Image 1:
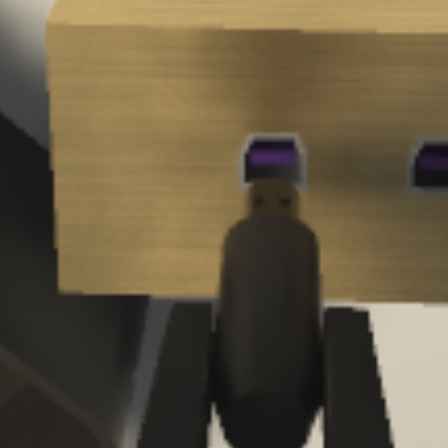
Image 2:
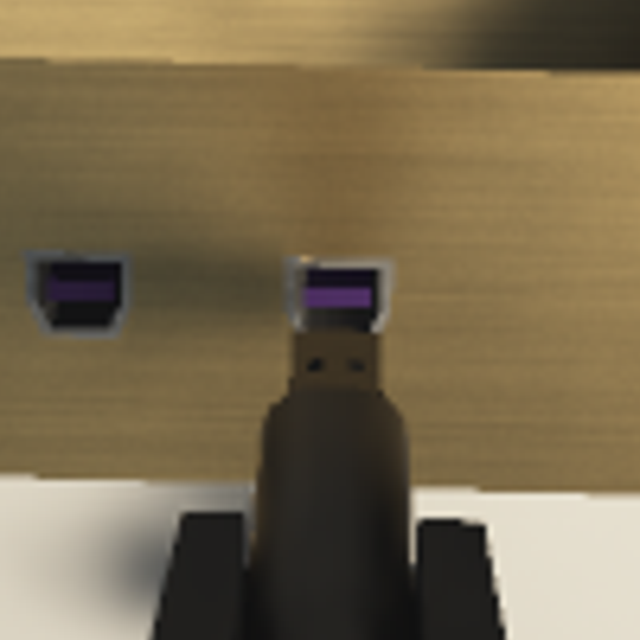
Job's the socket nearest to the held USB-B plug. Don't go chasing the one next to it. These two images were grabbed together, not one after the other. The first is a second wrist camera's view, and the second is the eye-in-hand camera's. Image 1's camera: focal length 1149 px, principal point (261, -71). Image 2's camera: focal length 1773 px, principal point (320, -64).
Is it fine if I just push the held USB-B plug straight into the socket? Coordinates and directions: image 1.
Yes. It's lined up and straight, so guide it straight in.
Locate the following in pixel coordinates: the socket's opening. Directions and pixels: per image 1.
(272, 161)
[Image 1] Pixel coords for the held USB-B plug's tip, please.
(272, 200)
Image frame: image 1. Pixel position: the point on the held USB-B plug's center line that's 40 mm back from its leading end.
(266, 413)
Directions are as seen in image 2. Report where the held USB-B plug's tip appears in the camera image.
(336, 363)
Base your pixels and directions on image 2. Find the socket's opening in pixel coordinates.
(337, 301)
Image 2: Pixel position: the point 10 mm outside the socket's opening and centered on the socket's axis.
(336, 361)
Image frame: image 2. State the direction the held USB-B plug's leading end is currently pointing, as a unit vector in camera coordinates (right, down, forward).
[0.02, -0.35, 0.94]
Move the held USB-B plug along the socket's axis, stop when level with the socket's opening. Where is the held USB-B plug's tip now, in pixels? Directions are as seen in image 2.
(337, 302)
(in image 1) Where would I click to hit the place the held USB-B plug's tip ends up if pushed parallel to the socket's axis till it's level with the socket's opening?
(273, 161)
